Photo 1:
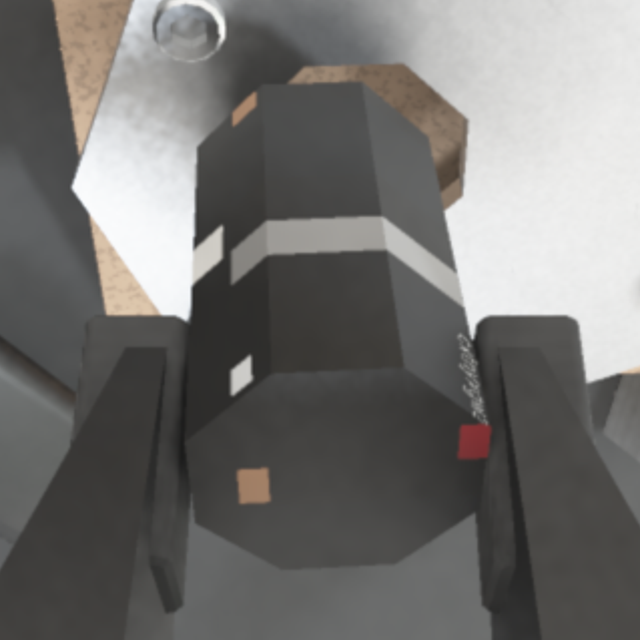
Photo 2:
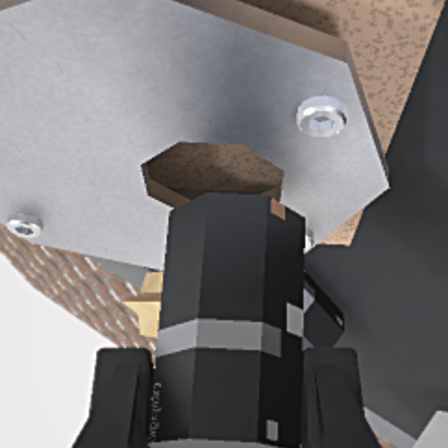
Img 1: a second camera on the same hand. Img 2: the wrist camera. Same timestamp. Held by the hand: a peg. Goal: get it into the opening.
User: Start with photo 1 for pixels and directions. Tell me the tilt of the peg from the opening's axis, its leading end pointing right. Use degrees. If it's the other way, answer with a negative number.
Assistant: 0
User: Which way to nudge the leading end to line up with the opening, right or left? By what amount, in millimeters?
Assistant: 4.2 mm right
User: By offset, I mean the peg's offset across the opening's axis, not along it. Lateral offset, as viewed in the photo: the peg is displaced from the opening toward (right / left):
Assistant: Left
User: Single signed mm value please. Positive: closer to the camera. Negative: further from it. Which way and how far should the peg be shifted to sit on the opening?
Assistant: -3.1
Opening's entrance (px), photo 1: [354, 163]
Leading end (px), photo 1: [314, 180]
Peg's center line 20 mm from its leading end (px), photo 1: [325, 316]
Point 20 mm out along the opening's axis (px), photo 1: [370, 289]
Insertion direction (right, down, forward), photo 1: [-0.06, -0.65, 0.76]
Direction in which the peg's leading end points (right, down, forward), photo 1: [-0.06, -0.65, 0.76]
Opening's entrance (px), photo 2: [213, 184]
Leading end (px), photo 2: [237, 227]
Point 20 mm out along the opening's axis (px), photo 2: [204, 293]
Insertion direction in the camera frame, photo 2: [0.06, -0.95, 0.31]
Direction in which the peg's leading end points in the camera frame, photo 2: [0.06, -0.95, 0.31]
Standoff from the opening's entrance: 6.6 mm
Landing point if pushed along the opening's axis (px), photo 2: [239, 193]
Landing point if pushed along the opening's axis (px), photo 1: [310, 143]
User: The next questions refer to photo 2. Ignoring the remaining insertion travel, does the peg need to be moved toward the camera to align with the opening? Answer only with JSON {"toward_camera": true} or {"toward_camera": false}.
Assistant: {"toward_camera": true}
